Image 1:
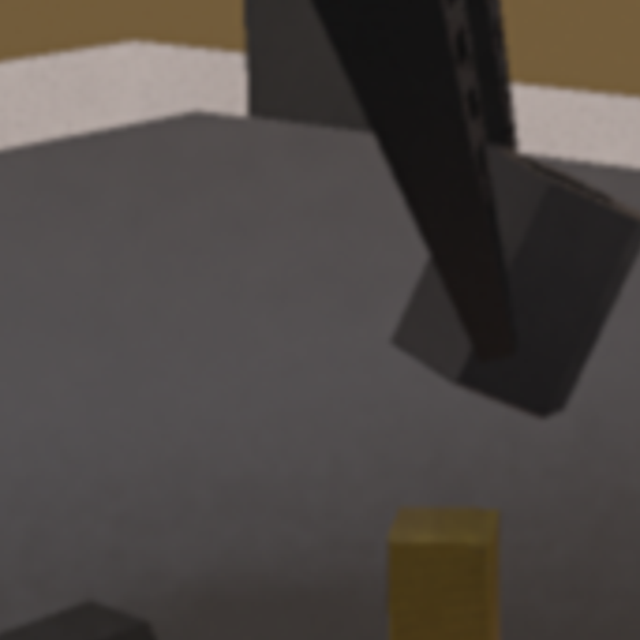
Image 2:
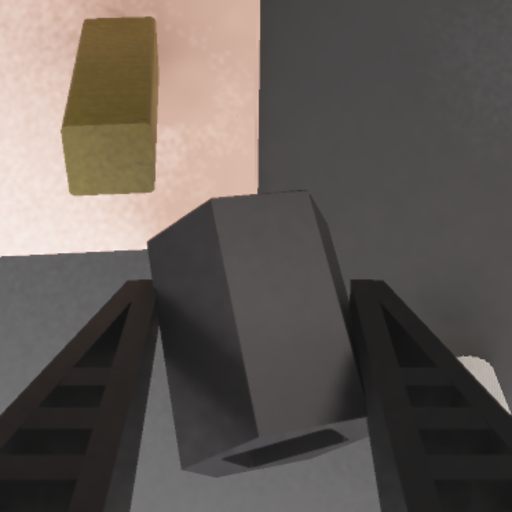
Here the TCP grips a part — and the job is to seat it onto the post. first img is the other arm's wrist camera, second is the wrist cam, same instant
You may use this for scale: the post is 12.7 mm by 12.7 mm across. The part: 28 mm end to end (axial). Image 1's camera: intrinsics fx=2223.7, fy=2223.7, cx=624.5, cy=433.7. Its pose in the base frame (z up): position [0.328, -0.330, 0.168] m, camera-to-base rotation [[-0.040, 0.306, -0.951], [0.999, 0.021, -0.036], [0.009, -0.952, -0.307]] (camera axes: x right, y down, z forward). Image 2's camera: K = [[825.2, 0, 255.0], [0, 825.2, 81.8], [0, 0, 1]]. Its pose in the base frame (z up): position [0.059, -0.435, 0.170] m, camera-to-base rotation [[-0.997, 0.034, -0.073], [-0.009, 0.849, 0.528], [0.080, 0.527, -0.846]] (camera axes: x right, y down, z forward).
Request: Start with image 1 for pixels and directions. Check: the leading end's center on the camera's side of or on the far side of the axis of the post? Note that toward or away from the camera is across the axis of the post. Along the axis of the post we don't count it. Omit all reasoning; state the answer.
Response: far side
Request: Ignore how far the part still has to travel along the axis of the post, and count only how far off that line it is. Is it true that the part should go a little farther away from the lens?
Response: No
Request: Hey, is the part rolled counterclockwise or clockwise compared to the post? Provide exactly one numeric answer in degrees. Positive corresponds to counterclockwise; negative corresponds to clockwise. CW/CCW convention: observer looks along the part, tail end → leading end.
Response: 20
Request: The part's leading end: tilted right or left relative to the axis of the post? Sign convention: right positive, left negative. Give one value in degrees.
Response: -25
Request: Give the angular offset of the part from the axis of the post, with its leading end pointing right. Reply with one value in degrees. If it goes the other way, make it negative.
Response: -25
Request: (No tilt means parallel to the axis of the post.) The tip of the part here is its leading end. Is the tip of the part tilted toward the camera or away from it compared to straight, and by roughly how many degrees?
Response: Toward the camera, 6°
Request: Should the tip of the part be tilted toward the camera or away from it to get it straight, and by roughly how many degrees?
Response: Away from the camera, 6°
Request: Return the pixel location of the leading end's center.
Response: (477, 378)
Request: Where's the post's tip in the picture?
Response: (443, 524)
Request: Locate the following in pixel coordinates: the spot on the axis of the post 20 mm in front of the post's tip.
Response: (441, 368)
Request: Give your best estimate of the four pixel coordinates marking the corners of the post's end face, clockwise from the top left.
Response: (399, 506), (500, 508), (490, 544), (385, 541)
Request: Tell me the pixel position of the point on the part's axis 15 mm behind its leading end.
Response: (527, 273)
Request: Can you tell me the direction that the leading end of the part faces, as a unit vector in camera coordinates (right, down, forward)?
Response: [-0.43, 0.89, 0.15]
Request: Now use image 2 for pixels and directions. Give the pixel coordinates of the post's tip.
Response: (109, 160)
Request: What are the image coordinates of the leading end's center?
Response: (239, 230)
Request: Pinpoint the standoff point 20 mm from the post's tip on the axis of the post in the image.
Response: (97, 257)
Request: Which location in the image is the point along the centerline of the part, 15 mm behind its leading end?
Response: (263, 340)
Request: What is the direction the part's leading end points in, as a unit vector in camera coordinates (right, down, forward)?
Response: [-0.21, -0.82, 0.53]
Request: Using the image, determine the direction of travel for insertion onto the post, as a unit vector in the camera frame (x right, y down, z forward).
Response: [-0.08, -0.53, 0.85]
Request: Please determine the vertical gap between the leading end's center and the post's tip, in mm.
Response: 14
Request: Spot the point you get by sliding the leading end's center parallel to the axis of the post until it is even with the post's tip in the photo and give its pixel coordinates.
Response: (233, 168)
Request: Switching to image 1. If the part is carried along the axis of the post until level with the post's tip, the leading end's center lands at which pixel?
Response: (479, 477)
